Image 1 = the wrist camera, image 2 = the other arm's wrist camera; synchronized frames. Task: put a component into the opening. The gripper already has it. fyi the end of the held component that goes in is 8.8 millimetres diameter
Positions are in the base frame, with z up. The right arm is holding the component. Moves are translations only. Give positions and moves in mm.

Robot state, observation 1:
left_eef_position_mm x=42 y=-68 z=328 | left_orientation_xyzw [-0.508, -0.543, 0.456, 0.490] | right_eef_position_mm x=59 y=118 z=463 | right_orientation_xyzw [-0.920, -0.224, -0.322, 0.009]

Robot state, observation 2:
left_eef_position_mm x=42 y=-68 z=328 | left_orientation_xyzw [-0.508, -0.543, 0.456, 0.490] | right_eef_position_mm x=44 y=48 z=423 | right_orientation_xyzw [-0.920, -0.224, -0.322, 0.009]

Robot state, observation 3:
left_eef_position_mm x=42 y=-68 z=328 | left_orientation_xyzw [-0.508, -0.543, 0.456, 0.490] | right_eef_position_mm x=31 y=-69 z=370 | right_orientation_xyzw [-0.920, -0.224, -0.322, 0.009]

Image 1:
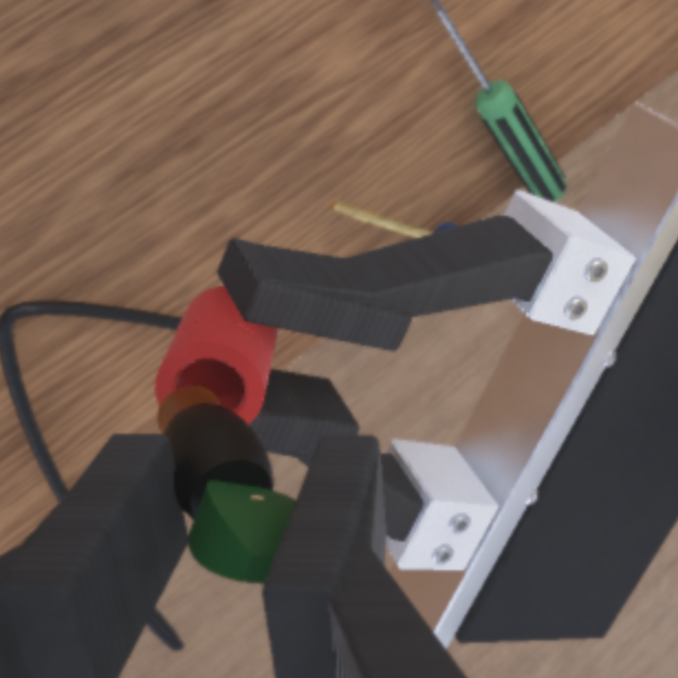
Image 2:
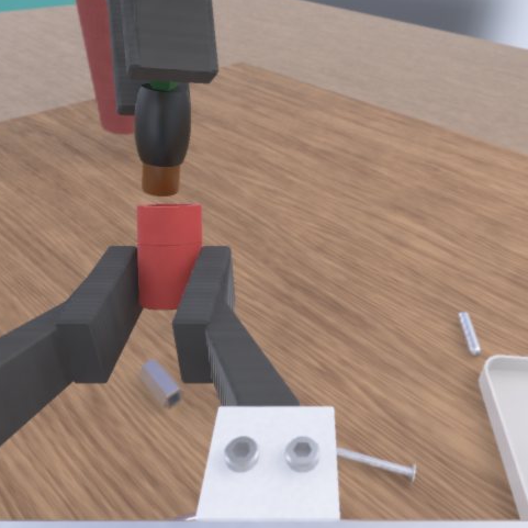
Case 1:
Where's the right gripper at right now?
x=31 y=-69 z=370
